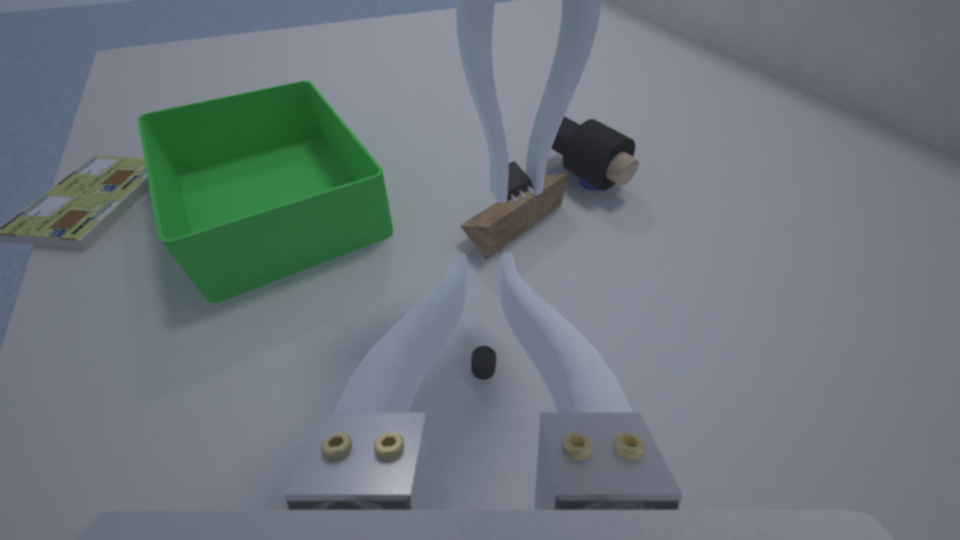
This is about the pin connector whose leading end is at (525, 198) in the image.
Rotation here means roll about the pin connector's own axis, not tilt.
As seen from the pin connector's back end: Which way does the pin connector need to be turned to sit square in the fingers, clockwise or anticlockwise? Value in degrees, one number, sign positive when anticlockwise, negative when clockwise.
18
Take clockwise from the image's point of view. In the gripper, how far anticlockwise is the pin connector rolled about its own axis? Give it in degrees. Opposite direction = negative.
18
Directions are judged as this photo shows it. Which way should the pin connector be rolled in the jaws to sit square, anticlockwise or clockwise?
Clockwise
